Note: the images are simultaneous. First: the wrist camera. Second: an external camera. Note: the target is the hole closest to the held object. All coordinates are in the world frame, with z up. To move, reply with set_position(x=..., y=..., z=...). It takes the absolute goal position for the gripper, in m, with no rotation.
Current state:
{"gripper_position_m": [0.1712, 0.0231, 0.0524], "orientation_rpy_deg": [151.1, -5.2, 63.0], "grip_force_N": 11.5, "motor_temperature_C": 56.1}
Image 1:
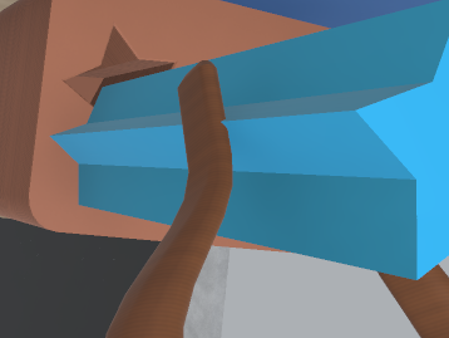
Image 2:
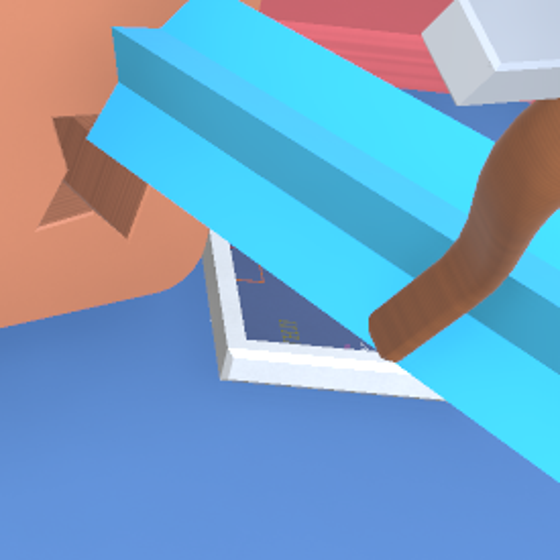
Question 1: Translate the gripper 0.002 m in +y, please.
set_position(x=0.1712, y=0.0251, z=0.0524)
